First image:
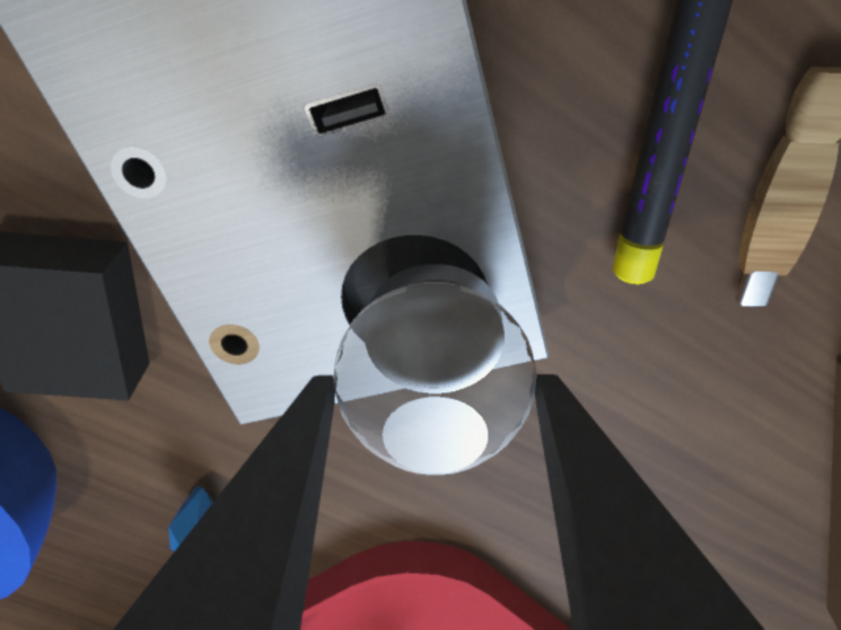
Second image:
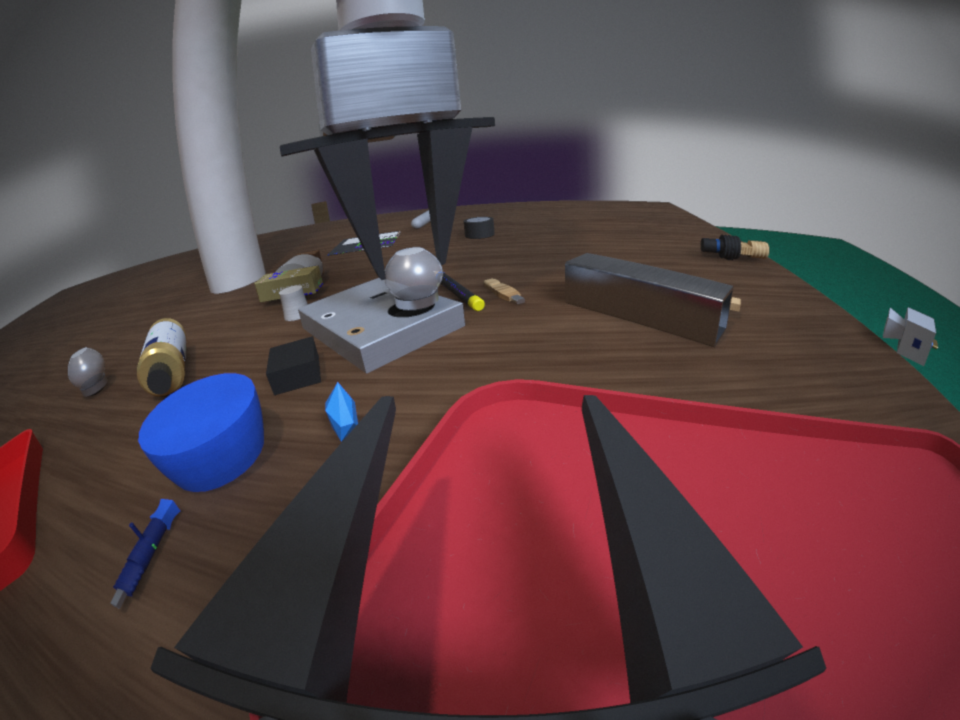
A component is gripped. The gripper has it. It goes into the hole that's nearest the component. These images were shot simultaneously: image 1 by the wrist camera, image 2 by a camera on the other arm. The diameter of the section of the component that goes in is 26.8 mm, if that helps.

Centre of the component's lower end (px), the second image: (418, 306)
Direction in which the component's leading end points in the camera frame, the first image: [0.02, -0.56, 0.83]
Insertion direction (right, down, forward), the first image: [0.02, -0.56, 0.83]
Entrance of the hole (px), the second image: (411, 307)
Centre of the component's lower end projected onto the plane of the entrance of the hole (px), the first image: (434, 311)
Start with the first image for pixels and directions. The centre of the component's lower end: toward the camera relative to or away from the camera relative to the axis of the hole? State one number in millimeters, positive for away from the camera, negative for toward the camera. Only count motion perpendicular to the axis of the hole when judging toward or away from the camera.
2.4
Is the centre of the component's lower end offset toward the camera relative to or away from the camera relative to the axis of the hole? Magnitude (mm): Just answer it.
2.4 mm away
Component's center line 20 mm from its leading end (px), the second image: (413, 276)
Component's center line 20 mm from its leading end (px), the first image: (434, 374)
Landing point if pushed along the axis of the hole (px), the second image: (418, 307)
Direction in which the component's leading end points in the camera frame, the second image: [0.09, 0.87, 0.49]
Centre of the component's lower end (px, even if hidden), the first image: (434, 311)
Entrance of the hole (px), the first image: (415, 301)
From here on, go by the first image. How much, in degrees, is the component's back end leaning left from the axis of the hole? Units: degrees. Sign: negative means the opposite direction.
0
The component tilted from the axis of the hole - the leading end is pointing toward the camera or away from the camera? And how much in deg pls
0°
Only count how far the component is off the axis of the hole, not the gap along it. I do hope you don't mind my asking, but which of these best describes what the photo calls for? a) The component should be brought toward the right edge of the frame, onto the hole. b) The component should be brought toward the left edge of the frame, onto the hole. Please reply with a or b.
b
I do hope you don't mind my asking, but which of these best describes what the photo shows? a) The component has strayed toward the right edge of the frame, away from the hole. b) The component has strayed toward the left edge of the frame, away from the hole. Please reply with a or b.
a
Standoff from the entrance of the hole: 0.1 mm
